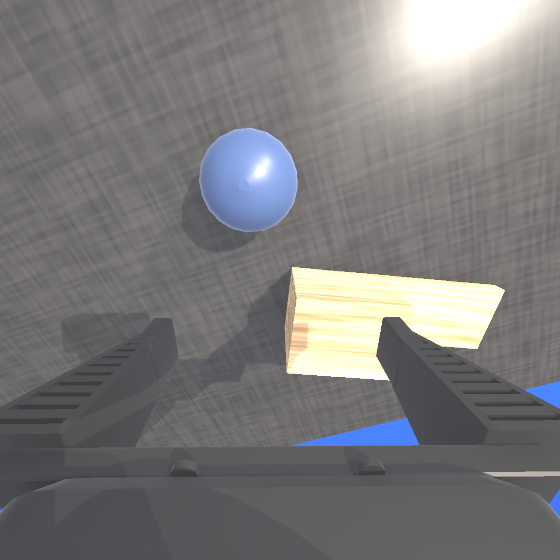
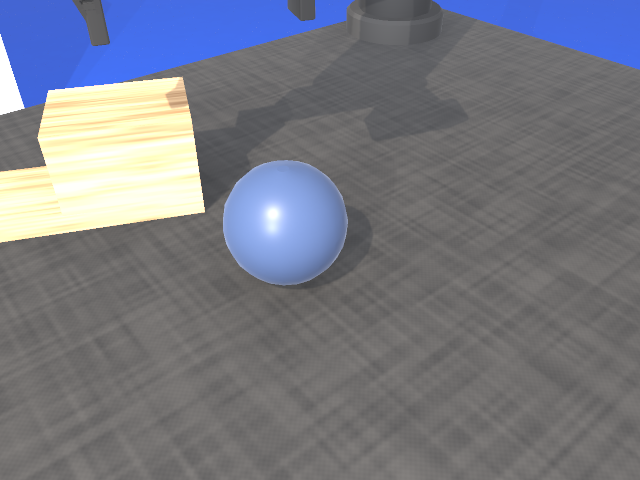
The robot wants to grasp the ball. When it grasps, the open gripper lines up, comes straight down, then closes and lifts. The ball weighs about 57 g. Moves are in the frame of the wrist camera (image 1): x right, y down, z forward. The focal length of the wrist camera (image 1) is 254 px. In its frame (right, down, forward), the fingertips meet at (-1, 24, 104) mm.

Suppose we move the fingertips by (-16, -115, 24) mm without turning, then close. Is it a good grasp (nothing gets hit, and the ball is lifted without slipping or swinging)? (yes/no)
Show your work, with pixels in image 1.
Open fingertips: (164, 97) and (329, 98)
Their height above the table: 36 mm
Way in: clear.
Between the pads: nothing. They close 5 mm to the side of it.
Answer: no
